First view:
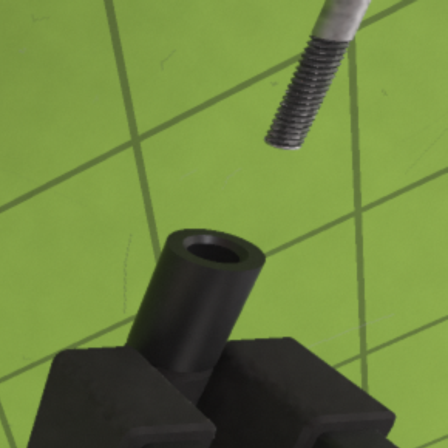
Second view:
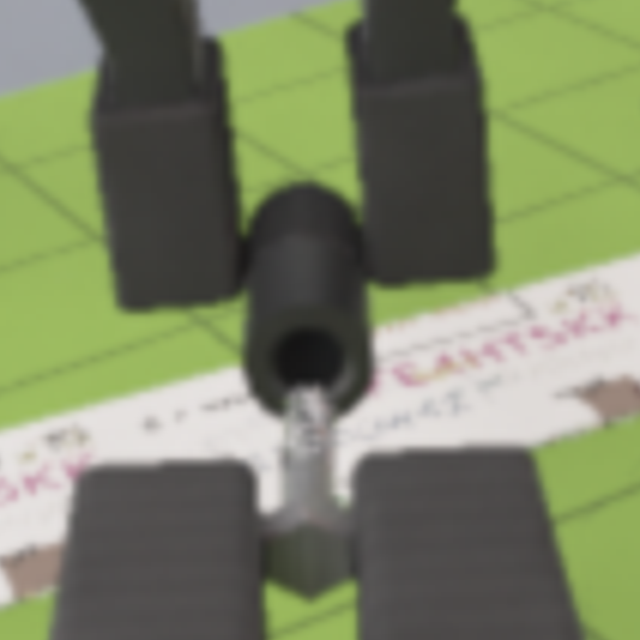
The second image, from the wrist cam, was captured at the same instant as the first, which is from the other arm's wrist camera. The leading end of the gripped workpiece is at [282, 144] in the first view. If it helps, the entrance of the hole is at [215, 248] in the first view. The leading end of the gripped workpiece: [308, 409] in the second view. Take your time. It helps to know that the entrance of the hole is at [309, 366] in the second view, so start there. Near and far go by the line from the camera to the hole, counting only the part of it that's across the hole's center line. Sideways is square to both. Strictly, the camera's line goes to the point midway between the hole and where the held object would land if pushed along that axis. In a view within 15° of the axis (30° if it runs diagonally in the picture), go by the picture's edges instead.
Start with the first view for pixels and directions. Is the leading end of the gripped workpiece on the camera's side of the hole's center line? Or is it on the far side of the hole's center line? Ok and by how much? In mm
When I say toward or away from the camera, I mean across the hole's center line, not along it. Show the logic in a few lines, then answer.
The first view: tip at [282, 144], hole at [215, 248]
The second view: tip at [308, 409], hole at [309, 366]
Let g be the gap along the axis, d the offset away from the first view's camera, and s the offset to the right in the first view
s ≈ 1.5 mm
In the first view it looks 9.5 mm out along the axis: 0.92 g + 0.4 d = 9.5
In the second view it looks -0.1 mm across the axis (right is positive): -0.6 d - 0.8 s = -0.1
Solving: g = 11.1 mm, d = -1.8 mm
Answer: Camera's side, 1.8 mm
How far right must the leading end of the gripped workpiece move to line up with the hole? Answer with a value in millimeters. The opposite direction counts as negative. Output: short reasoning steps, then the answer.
Tip at [282, 144], hole at [215, 248]
Gap along the axis ≈ 11.1 mm
Pushed straight in, it lands at [229, 260]
Its miss has a component of 17.5 px right
Scale that way ≈ 11.97 px/mm
Offset = 17.5 / 11.97 = 1.5 mm
Answer: -1.5
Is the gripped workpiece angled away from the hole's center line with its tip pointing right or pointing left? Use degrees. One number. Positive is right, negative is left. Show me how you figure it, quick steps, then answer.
Tip at [282, 144]
10 mm back along its center line: [339, 18]
If it were straight, that would be at [338, 18]
The difference has a component of 0.6 px right
At about 14.81 px/mm, that's 0.6 / 14.81 = 0.0 mm
Its back end leans asin(0.0 / 10) = 0° that way
Answer: 0
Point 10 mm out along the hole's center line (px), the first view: [260, 146]
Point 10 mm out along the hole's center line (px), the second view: [311, 436]
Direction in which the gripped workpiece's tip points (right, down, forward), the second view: [0.03, -0.36, 0.93]
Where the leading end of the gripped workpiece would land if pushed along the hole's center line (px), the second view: [306, 333]
